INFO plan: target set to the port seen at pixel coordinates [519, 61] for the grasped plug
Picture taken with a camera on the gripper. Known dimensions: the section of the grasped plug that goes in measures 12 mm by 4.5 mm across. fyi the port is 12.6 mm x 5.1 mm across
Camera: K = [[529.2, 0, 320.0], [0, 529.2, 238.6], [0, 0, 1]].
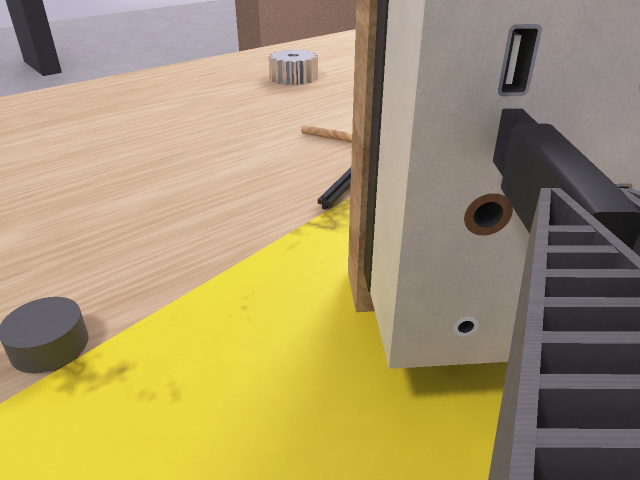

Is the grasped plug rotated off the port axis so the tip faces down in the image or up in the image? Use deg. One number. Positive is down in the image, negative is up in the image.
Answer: 2

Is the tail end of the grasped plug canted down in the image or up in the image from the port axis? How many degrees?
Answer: 2° up

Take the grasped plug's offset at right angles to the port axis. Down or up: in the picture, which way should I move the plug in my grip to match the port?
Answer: up

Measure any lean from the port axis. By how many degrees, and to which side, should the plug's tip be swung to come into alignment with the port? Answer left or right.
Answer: 5 degrees, left

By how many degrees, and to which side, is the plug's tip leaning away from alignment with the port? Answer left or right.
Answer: 5 degrees, right

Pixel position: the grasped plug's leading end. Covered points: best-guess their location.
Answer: [507, 135]

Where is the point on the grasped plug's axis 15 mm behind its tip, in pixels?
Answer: [530, 164]

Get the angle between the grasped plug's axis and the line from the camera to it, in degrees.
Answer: 28

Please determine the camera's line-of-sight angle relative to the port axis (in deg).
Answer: 28

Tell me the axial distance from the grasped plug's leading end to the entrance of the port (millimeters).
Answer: 2.1

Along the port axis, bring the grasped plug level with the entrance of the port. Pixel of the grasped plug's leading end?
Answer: [503, 132]

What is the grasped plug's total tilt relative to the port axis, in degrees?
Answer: 5

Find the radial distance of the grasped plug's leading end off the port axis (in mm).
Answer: 15.0
